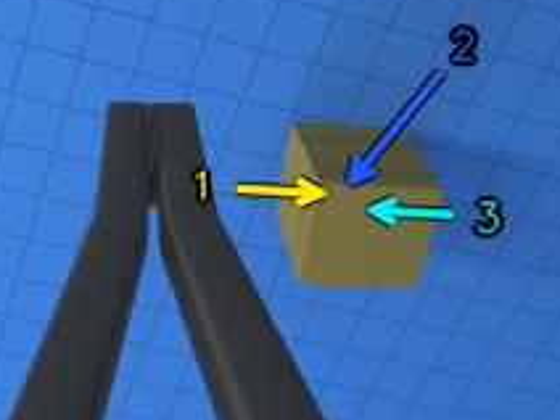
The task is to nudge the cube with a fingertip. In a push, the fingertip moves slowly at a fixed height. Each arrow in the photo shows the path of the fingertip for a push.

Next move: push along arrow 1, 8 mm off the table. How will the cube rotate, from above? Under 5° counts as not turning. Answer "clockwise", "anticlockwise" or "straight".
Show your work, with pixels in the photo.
The push goes from (239, 188) to (320, 193).
In the photo, it goes mostly right.
The center of mass is at (351, 202). Projected to the push's height, it's at (342, 183).
The push's line passes below the center of mass.
Pushing right, below the center of mass, turns it counterclockwise.
Answer: anticlockwise
